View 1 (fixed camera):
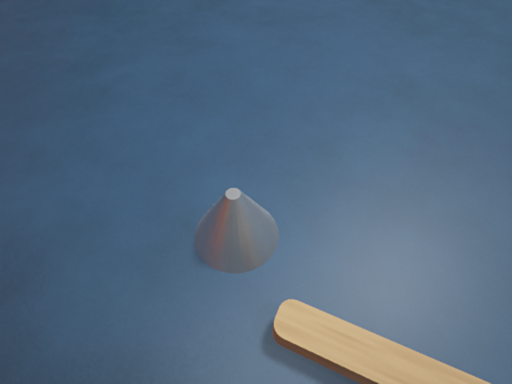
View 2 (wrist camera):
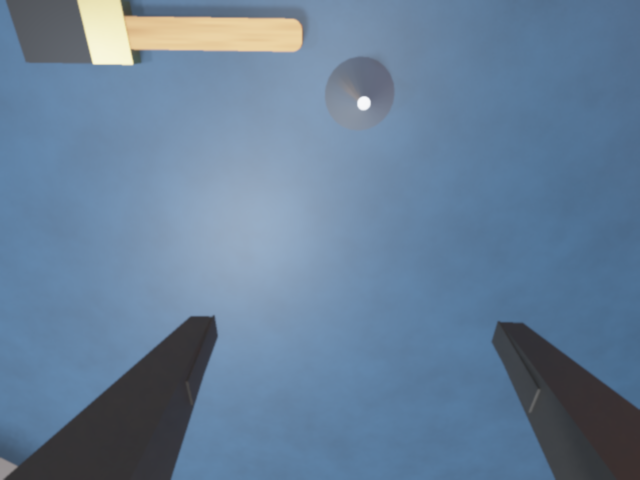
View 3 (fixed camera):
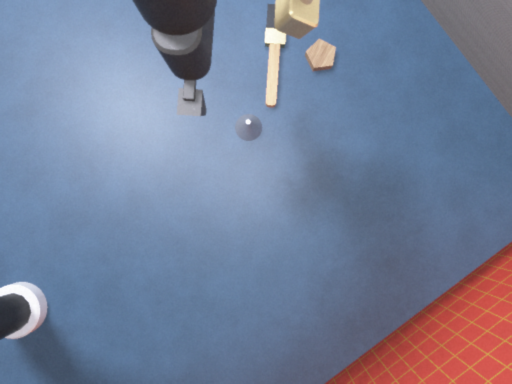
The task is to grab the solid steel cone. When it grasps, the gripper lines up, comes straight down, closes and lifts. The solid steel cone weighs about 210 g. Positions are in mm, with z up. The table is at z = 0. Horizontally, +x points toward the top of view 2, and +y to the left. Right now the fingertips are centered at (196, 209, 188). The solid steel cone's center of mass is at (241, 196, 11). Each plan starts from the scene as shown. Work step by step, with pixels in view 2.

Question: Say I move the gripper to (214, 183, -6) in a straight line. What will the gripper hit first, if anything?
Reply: Path of the gripper's tip: (354, 328) to (374, 132)
Height above the table: 188 mm to -6 mm
After 192 mm, a finger hits the table at (436, 129).
Answer: The table

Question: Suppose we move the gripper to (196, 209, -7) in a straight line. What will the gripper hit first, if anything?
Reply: Path of the gripper's tip: (354, 328) to (339, 155)
Height above the table: 188 mm to -7 mm
After 189 mm, a finger hits the table at (398, 153).
Answer: The table
